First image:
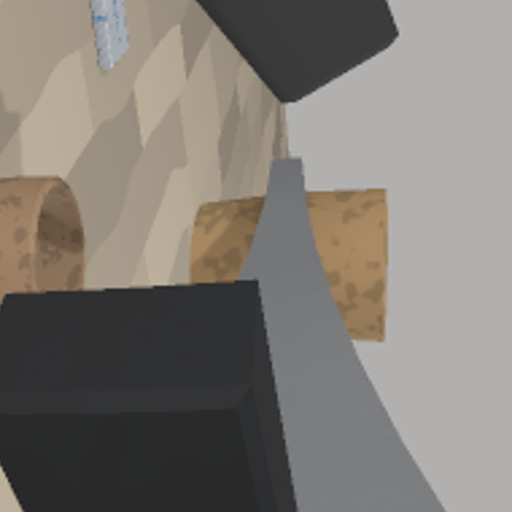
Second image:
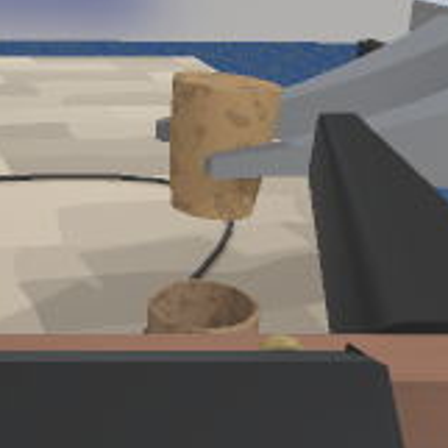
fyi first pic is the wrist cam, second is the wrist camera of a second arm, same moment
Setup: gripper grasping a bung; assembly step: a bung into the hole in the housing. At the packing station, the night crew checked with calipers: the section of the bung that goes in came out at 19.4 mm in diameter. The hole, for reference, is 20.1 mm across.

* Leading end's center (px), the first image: [203, 261]
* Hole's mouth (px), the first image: [61, 255]
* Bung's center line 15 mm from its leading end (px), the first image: [312, 264]
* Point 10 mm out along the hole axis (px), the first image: [129, 254]
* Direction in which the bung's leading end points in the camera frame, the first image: [-0.99, 0.00, 0.12]
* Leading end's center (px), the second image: [211, 206]
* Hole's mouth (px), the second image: [204, 303]
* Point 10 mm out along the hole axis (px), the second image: [208, 258]
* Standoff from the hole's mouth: 20.3 mm
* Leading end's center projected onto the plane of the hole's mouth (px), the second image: [203, 300]
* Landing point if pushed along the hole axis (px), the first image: [62, 264]
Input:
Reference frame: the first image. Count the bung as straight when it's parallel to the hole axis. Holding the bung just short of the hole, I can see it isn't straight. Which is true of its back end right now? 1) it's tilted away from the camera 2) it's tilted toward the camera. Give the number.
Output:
2
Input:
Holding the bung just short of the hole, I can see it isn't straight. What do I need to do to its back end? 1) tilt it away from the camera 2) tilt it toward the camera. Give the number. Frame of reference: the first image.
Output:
1
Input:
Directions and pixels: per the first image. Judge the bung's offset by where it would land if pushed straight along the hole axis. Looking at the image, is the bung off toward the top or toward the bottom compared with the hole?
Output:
It's off toward the bottom of the image.
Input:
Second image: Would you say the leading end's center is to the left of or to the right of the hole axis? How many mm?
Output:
0.2 mm left
